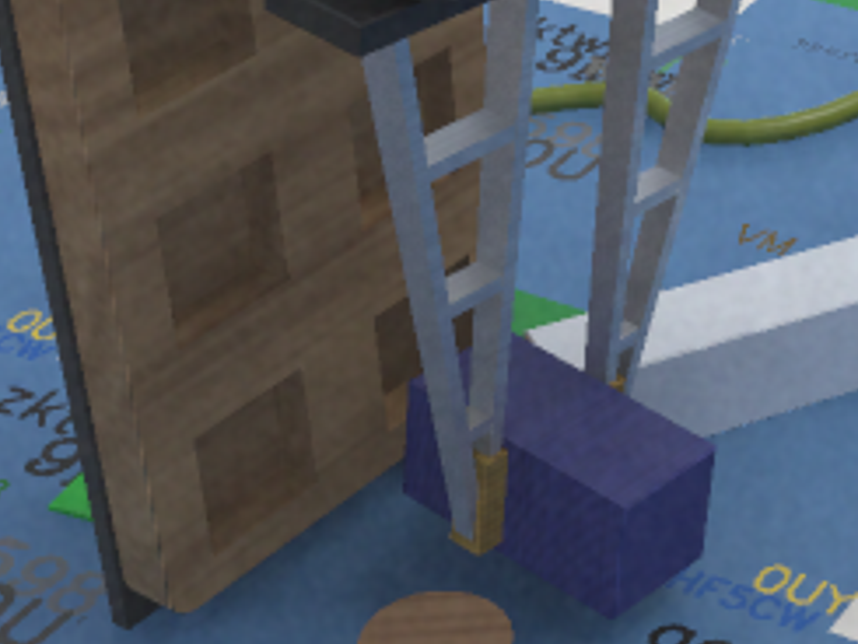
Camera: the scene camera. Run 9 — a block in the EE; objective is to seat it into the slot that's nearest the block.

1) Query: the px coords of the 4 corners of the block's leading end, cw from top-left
(408, 381), (499, 329), (492, 433), (403, 488)
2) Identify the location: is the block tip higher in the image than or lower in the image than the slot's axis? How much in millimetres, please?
9.9 mm lower
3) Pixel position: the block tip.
(451, 408)
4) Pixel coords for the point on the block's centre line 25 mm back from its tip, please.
(548, 465)
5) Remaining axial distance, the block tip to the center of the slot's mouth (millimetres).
16.1 mm
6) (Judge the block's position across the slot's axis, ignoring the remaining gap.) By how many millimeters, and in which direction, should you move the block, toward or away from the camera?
6.4 mm away from the camera
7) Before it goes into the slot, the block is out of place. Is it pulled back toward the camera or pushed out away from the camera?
Pulled back
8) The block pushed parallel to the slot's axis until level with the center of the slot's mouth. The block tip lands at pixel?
(390, 380)
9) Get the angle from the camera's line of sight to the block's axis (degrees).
58
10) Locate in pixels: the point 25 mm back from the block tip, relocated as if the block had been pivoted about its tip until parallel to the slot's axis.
(550, 453)
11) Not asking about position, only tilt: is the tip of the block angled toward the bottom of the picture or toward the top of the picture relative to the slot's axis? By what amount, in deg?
5° up
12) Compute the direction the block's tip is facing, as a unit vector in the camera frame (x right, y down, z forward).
[-0.79, -0.40, 0.46]
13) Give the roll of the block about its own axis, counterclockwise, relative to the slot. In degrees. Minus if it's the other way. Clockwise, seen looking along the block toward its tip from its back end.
-5
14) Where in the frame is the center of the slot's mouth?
(428, 343)
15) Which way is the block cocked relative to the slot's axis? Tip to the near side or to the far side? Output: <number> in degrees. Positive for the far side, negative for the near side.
-3
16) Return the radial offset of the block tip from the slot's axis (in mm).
11.7
